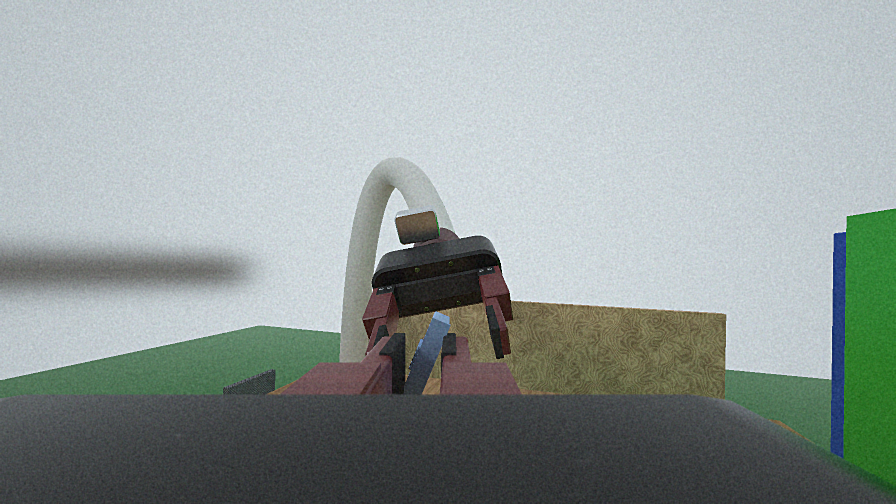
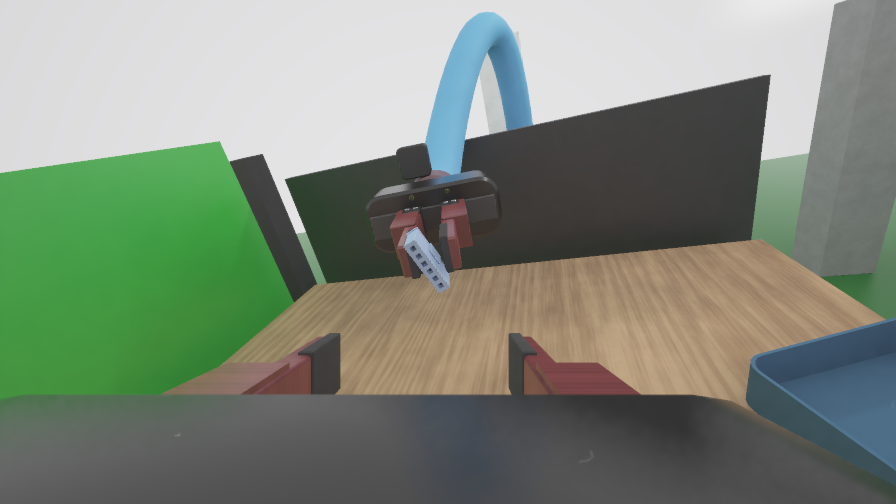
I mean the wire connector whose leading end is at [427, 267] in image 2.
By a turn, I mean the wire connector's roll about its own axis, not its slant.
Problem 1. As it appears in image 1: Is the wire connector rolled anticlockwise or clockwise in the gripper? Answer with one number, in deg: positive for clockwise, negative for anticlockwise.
23

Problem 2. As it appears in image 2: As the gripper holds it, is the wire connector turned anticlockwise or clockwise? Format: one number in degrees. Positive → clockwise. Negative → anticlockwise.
-23

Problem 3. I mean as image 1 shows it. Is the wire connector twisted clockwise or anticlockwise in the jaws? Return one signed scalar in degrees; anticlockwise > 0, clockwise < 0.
-23

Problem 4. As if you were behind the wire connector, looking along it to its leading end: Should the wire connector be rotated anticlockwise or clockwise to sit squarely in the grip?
anticlockwise
